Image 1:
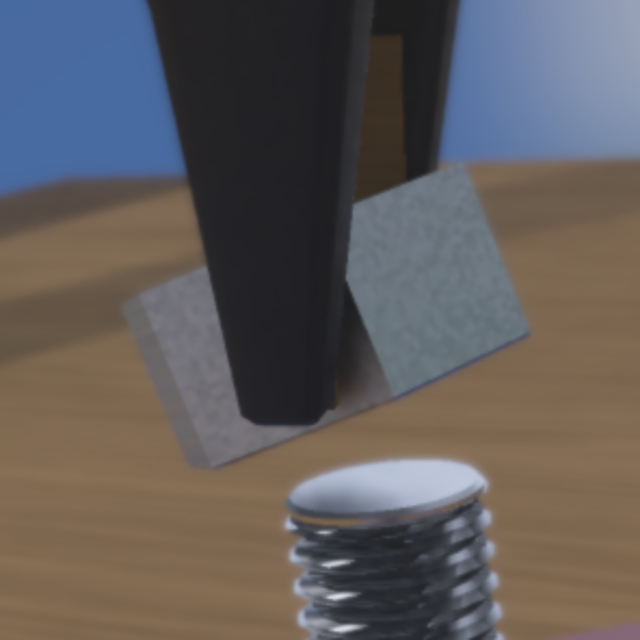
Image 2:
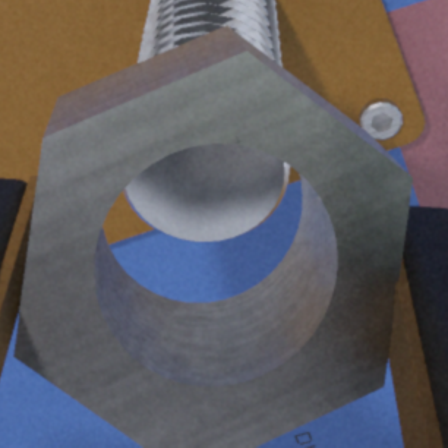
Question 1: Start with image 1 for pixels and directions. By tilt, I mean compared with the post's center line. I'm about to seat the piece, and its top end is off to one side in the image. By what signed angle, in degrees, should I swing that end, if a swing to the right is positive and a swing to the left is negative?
15°
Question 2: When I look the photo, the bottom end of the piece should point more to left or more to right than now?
left
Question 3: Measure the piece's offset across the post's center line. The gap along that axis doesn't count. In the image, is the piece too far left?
Yes
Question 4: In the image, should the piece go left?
No
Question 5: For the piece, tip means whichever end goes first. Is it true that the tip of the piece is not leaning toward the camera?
No
